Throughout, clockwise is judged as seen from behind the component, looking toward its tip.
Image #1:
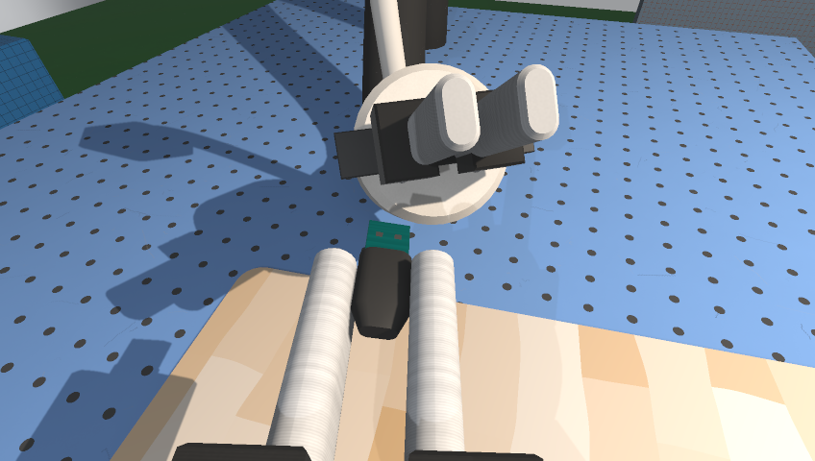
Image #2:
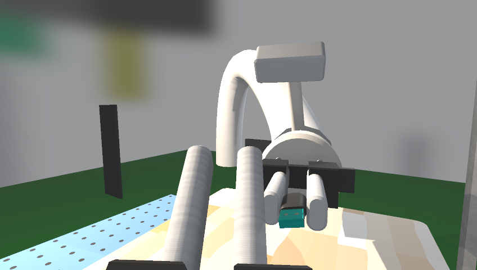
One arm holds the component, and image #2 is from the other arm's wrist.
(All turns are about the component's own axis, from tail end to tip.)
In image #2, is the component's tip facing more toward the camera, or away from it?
toward
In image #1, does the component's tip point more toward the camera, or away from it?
away
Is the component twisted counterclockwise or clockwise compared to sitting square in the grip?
clockwise
